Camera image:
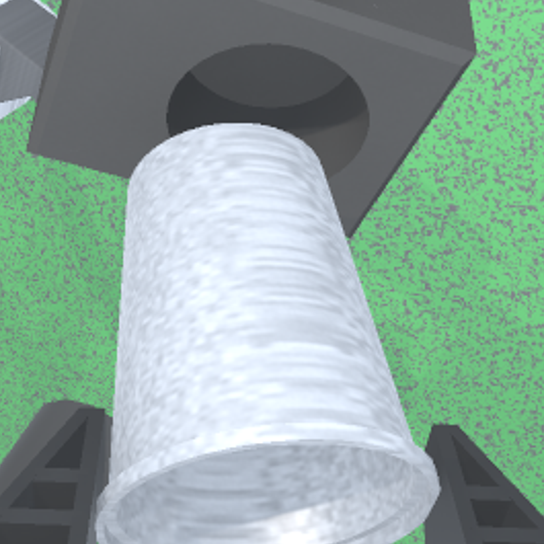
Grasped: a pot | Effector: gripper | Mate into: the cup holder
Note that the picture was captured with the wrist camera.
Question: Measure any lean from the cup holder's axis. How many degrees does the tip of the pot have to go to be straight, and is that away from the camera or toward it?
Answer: 3.3°, away from the camera
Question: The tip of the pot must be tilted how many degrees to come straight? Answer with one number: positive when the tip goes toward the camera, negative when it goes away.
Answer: -3.3°
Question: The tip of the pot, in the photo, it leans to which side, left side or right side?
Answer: left
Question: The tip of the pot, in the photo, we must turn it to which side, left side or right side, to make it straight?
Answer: right
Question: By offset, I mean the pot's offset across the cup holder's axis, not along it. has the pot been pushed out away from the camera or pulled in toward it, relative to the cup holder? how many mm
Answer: pushed out away from the camera, 1 mm
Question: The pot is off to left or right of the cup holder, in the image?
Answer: Left
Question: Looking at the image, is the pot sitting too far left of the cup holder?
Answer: Yes
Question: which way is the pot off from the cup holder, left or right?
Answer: left
